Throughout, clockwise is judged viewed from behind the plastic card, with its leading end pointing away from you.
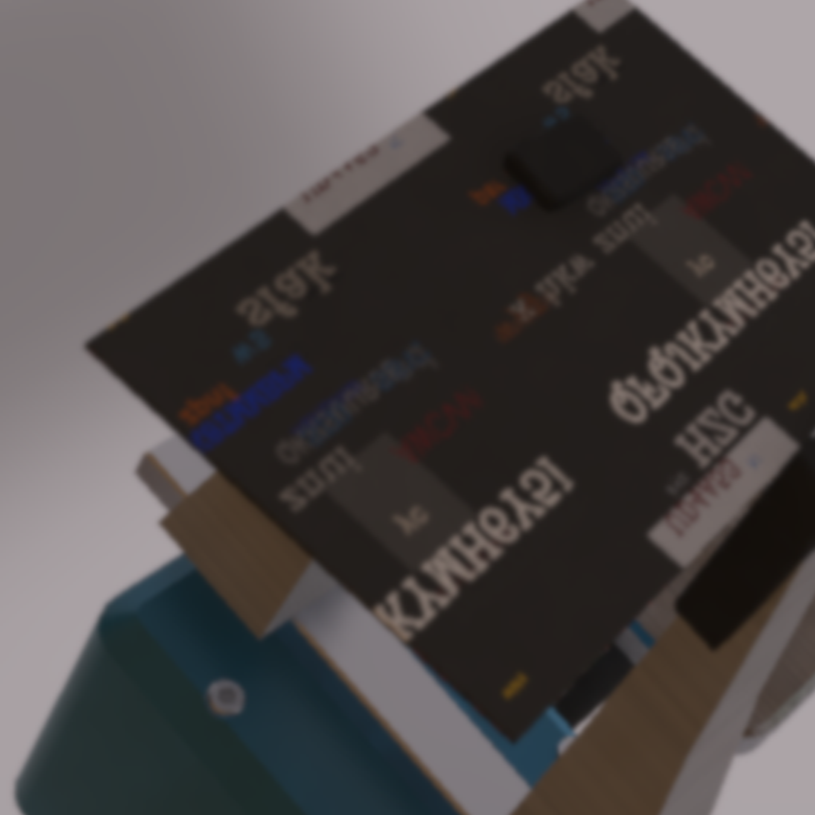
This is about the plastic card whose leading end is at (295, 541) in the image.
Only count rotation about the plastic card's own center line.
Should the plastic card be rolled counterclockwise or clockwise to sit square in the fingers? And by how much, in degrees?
1 degree counterclockwise
